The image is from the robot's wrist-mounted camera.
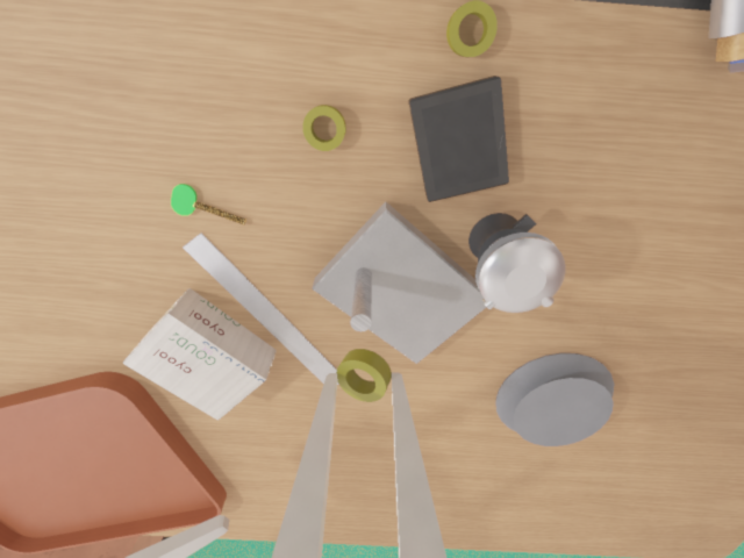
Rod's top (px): (360, 323)
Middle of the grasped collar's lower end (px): (367, 368)
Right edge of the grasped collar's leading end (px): (392, 376)
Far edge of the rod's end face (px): (360, 331)
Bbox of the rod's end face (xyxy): [350, 314, 371, 331]
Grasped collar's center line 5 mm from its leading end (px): (362, 377)
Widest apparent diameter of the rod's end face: 21 px
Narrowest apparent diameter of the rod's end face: 17 px
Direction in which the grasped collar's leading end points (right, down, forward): [0.35, -0.47, 0.81]
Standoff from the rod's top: 26.8 mm
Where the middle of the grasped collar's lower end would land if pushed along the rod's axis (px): (368, 327)
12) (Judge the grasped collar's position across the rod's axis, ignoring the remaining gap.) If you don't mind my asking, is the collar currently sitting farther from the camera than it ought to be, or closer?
farther
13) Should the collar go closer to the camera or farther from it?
Closer
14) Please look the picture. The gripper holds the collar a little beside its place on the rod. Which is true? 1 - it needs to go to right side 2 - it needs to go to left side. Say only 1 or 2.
2
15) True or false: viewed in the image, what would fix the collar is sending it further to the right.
False
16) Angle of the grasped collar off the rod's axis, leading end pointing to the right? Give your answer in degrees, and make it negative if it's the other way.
+19.8
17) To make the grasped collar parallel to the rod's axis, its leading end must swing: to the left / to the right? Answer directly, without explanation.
Left
